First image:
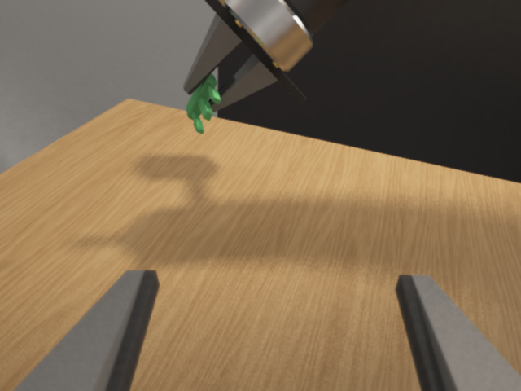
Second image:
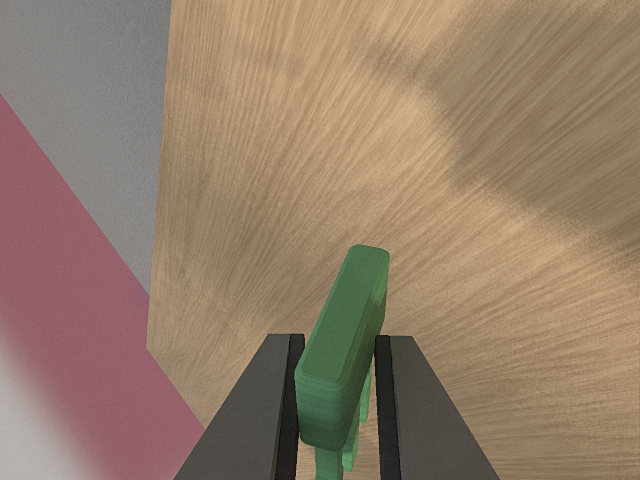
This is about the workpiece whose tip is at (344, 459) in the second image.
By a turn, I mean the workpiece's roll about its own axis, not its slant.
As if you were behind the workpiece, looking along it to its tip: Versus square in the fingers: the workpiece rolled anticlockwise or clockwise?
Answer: Clockwise
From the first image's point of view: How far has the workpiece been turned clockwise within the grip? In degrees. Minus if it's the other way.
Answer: -16
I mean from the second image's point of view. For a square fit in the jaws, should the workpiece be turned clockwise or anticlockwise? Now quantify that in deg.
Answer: 16 degrees anticlockwise
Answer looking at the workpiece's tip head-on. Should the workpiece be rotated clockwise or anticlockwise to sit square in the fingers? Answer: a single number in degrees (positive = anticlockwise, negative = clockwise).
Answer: -16
